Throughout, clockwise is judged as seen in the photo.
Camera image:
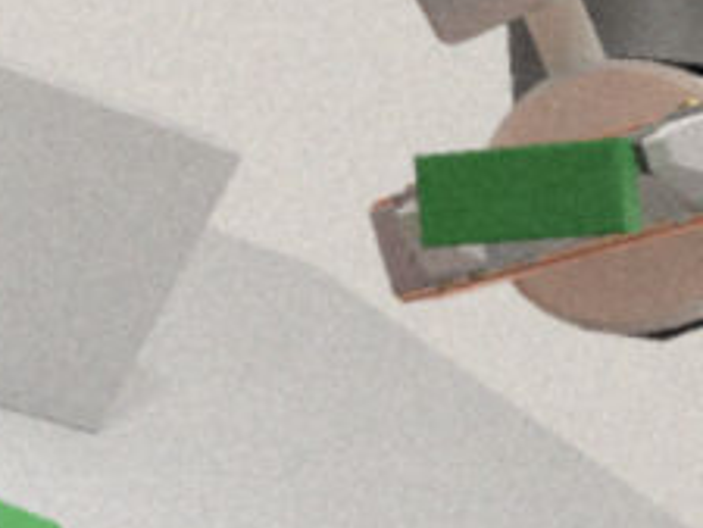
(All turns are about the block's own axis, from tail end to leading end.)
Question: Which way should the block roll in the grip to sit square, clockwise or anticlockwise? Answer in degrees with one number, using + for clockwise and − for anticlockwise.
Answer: -11.8
